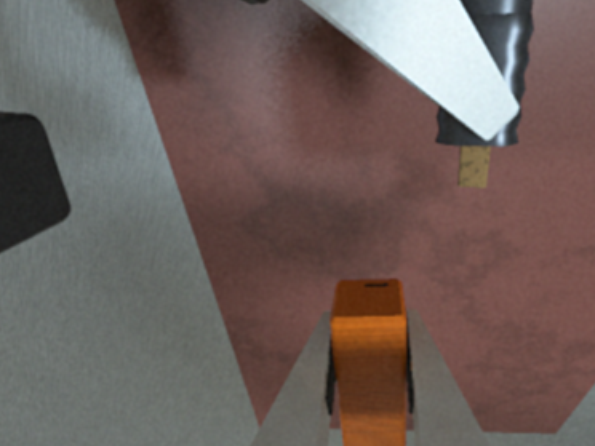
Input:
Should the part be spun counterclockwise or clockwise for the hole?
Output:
Counterclockwise
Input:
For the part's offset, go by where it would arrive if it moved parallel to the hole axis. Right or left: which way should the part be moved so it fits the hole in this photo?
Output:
left
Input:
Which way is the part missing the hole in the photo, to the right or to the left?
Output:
It's missing it to the right.
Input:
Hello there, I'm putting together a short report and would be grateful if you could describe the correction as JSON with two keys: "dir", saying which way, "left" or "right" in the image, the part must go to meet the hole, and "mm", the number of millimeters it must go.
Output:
{"dir": "left", "mm": 23.8}
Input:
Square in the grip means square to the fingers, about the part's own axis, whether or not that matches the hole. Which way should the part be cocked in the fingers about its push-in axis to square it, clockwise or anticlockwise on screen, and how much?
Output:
anticlockwise, 14°
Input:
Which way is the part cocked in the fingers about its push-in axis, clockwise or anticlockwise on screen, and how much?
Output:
clockwise, 14°
